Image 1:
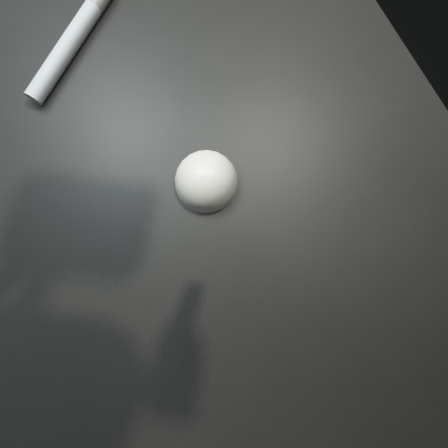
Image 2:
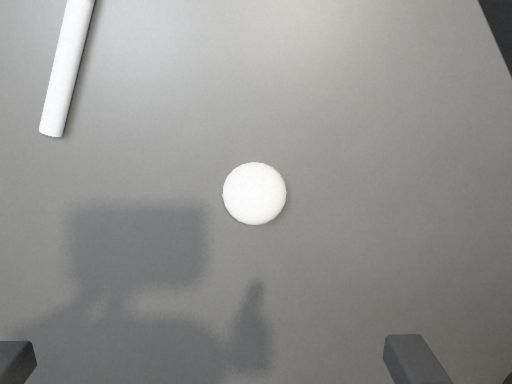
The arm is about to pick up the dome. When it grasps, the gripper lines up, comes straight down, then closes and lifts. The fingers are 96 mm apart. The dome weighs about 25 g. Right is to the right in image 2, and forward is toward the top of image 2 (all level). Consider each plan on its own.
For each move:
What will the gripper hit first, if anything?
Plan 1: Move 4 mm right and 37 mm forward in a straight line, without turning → Nothing
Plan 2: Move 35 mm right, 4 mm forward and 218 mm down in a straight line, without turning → The table
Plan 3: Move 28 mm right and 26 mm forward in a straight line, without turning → Nothing
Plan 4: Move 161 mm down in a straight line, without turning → Nothing
